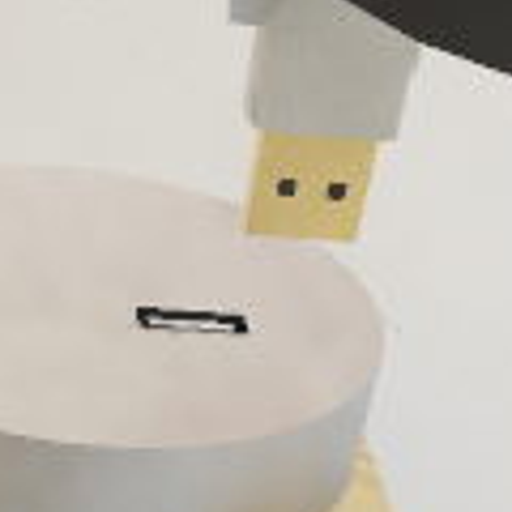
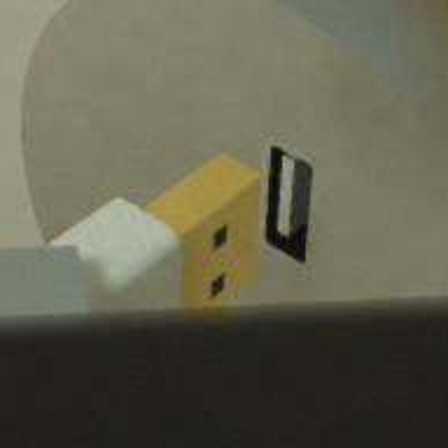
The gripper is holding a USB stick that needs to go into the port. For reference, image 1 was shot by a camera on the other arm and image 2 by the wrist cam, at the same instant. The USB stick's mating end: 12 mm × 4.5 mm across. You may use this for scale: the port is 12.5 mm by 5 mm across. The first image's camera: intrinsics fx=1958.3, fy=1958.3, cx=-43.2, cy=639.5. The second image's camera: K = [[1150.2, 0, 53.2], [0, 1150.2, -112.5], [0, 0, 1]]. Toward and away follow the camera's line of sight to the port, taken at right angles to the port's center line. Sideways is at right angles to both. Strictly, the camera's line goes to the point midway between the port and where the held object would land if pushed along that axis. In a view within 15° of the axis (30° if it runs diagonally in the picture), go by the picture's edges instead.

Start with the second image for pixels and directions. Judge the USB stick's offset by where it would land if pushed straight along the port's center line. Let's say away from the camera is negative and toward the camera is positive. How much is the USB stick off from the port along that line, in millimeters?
+9.4 mm
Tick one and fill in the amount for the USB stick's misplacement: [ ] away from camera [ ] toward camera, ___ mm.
Toward camera, 9.4 mm
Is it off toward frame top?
Yes
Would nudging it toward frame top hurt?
Yes
